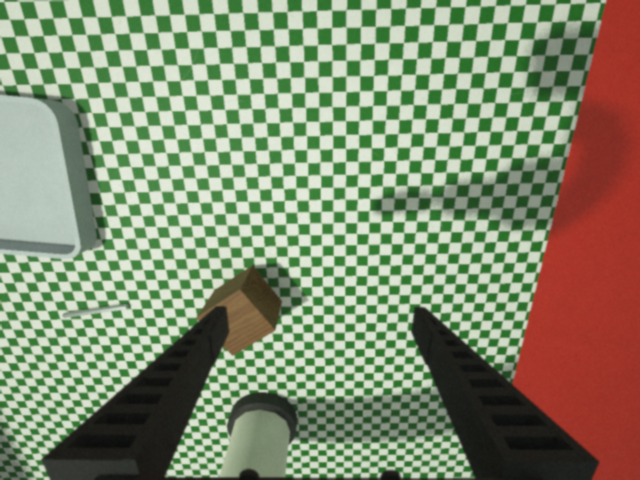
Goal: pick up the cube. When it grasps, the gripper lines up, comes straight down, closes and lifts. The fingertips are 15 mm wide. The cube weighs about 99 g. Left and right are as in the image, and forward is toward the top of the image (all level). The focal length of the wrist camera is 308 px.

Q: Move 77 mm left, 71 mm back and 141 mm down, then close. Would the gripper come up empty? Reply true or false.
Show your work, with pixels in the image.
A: Open fingertips: (198, 297) and (290, 297)
Their height above the table: 35 mm
Way in: clear.
The fingers overlap it by 20 mm from their tips.
They meet a corner or a slope.
That's too steep for friction to hold.
Answer: true

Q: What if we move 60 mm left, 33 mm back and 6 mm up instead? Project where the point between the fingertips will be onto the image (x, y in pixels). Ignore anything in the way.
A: (206, 378)

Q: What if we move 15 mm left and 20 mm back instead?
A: (291, 351)

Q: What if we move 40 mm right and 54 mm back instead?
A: (391, 401)

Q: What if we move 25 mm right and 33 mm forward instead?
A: (374, 260)
